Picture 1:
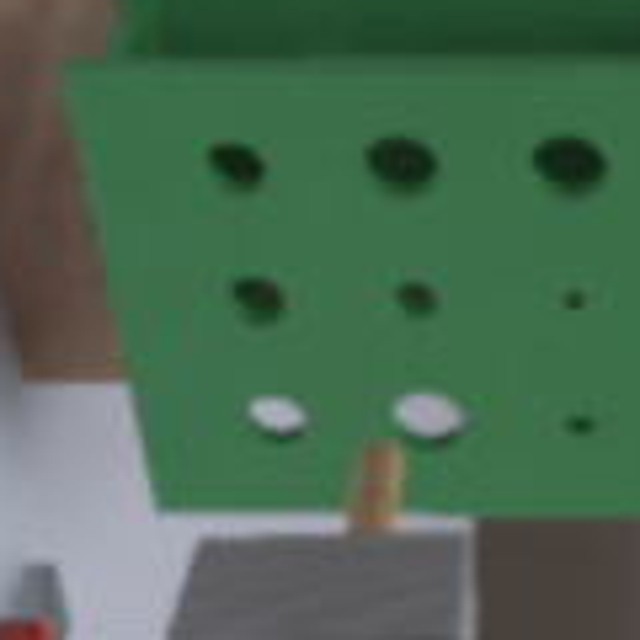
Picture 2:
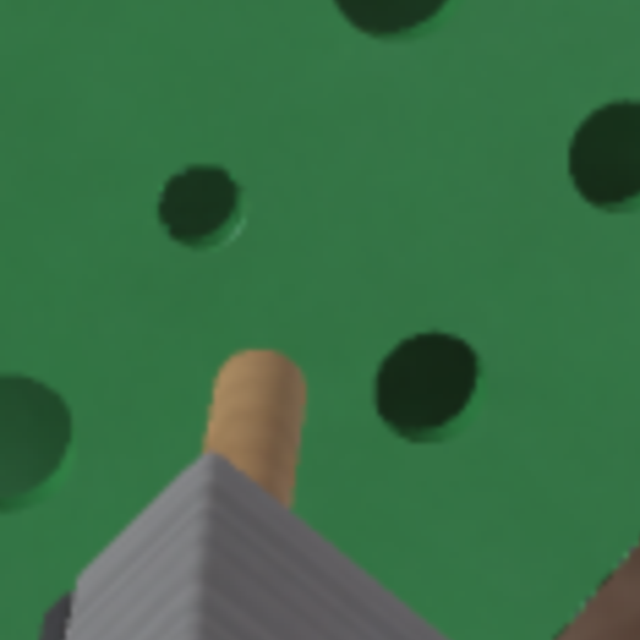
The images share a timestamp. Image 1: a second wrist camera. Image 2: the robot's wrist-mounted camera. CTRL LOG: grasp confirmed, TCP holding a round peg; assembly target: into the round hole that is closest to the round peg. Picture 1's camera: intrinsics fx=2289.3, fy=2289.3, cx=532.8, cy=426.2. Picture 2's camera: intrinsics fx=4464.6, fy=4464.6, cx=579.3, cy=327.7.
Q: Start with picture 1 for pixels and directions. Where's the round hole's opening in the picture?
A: [413, 301]
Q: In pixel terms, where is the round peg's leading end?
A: [380, 460]
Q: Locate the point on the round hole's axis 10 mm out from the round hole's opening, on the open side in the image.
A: [404, 356]
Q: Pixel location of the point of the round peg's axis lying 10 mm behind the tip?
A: [373, 503]
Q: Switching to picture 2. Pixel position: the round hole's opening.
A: [202, 208]
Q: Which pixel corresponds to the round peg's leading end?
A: [261, 387]
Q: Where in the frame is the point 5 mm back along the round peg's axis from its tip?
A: [254, 428]
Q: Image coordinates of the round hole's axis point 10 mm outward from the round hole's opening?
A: [229, 249]
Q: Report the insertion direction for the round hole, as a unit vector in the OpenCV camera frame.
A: [-0.24, -0.26, 0.93]
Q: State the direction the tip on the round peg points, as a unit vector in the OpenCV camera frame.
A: [0.00, -0.42, 0.91]
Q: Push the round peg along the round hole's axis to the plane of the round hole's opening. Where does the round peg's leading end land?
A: [173, 246]
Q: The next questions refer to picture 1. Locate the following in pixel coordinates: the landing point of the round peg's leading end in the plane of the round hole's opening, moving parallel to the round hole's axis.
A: [410, 281]
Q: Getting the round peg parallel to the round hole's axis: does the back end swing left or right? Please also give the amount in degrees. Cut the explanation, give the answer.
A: 1° left
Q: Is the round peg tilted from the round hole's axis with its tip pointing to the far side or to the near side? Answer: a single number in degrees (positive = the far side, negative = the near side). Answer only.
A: 17
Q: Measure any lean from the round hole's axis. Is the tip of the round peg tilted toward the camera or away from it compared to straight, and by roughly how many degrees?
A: Away from the camera, 17°
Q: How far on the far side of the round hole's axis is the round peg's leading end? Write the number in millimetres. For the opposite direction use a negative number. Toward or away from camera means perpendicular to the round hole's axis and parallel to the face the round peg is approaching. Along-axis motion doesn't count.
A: -2.8
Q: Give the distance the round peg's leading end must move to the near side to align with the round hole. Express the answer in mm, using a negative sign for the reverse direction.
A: -2.8
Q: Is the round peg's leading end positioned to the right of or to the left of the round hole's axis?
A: left
